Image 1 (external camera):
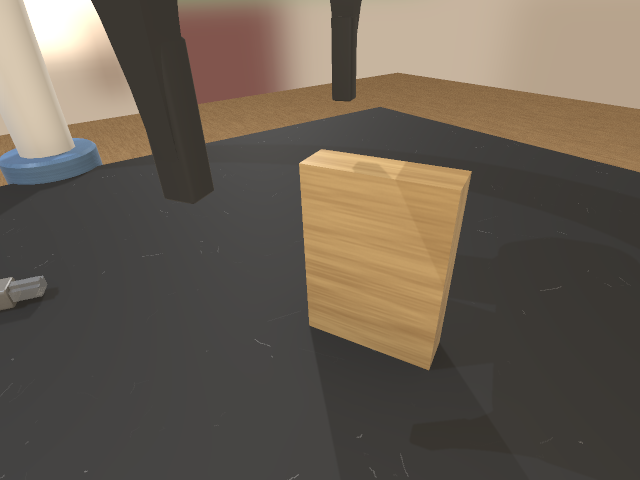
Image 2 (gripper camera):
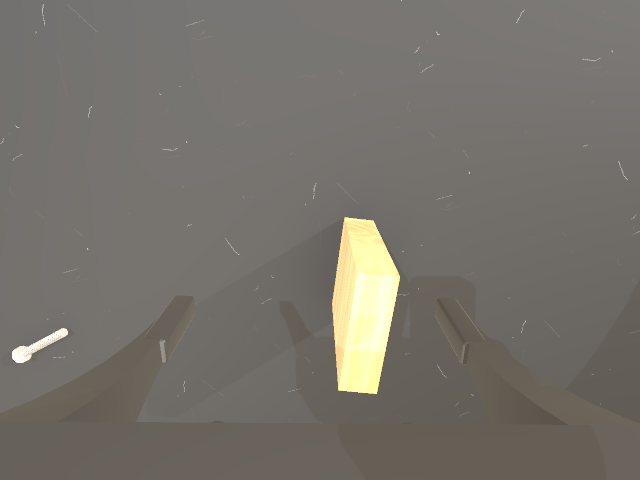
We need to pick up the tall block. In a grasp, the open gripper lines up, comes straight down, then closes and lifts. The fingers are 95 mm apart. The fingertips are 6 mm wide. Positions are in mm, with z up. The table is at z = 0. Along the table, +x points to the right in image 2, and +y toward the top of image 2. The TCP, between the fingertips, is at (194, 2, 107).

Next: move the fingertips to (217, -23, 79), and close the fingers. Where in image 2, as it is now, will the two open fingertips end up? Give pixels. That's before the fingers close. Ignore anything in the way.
(265, 324) and (461, 325)

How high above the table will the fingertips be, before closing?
79 mm

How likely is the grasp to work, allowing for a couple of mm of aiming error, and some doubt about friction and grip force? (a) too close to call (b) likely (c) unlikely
b
